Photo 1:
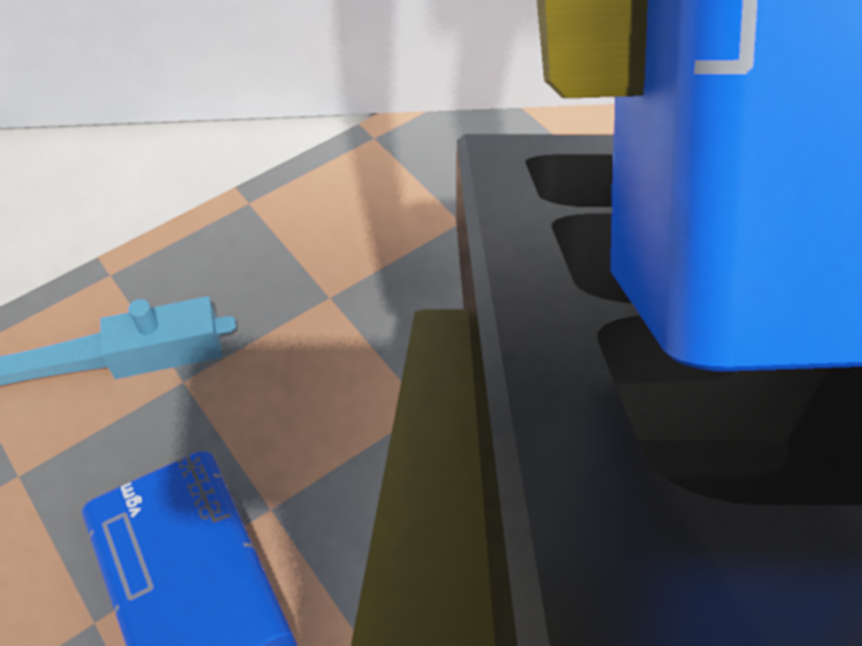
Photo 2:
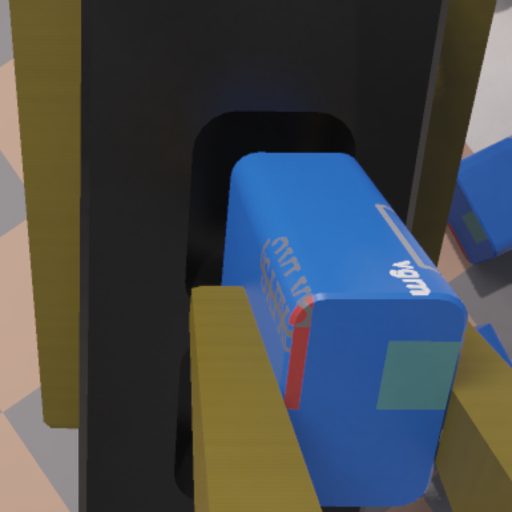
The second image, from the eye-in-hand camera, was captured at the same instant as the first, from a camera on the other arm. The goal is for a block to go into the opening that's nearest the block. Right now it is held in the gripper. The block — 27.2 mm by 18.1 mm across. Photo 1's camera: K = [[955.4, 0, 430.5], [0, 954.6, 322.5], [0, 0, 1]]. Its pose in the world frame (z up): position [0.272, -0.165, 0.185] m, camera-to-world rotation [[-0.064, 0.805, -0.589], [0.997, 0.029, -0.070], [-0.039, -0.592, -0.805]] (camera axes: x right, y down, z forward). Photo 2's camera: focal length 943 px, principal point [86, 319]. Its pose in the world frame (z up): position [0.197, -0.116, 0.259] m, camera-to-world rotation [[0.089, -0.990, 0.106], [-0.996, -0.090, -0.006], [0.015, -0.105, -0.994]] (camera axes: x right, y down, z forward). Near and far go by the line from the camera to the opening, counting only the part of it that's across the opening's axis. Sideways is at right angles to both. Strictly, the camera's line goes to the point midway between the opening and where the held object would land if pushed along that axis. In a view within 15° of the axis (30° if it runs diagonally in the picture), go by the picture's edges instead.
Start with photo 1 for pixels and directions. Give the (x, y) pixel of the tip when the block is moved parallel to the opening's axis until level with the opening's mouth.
[738, 386]

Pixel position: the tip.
[749, 307]

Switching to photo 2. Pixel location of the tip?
[287, 242]

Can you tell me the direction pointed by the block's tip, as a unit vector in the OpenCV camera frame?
[0.00, -0.49, 0.87]

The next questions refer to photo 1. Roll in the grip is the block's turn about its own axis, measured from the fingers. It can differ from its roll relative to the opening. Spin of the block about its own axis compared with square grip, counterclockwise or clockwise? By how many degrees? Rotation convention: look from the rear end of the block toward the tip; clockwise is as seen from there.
0°

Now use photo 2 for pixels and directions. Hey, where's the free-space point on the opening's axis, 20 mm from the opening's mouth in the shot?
[288, 270]

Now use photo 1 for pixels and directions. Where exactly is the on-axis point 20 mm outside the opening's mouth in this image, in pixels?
[803, 142]

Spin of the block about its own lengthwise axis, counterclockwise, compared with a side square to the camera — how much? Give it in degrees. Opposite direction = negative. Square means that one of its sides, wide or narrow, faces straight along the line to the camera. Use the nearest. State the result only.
19

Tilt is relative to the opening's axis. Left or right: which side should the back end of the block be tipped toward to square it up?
Right

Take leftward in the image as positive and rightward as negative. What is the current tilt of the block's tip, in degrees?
-3°

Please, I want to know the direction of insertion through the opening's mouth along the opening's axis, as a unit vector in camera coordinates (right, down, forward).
[0.00, 0.93, 0.38]

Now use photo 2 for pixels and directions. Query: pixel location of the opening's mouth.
[267, 220]

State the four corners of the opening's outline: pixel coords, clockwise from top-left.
[194, 110], [361, 112], [333, 320], [182, 317]

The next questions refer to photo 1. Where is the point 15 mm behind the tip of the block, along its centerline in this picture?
[763, 112]

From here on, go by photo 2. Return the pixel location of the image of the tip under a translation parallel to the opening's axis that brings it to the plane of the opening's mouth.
[279, 225]

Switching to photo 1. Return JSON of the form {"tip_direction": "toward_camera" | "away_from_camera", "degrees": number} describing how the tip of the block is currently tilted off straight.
{"tip_direction": "toward_camera", "degrees": 3}

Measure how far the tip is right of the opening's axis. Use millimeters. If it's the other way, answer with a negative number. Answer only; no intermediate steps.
-2

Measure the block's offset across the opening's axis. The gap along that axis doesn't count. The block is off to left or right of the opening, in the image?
Left

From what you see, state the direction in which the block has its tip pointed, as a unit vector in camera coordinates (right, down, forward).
[0.04, 0.95, 0.32]

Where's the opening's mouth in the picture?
[766, 391]

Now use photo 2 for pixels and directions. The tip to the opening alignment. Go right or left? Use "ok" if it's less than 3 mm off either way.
ok

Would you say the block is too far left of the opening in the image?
No
